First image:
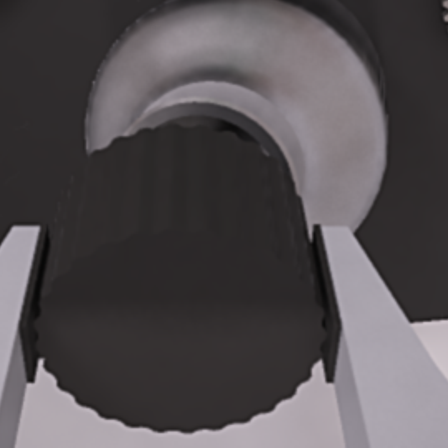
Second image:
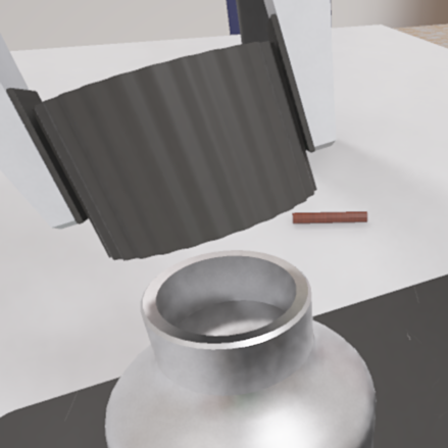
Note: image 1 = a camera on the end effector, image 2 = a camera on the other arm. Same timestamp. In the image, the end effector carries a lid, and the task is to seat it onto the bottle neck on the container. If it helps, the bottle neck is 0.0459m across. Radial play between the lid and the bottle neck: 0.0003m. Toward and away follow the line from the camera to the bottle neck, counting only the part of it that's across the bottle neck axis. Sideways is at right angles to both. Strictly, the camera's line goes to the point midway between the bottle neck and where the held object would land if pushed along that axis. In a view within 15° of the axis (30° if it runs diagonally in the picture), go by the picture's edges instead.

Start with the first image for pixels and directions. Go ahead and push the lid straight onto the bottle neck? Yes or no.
No. Tilt the lid's rear end 19° to the left and 10° toward the viewer, pivoting on its leading end. Then push it straight on.
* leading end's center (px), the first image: (180, 227)
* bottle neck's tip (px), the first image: (201, 192)
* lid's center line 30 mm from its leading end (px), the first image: (180, 335)
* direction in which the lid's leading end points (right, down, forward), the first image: [0.00, -0.54, 0.84]
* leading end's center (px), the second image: (215, 218)
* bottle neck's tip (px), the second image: (227, 291)
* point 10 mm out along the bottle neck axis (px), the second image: (222, 259)
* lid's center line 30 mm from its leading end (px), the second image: (161, 83)
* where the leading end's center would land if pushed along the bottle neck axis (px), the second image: (227, 291)
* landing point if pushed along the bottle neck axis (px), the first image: (201, 192)
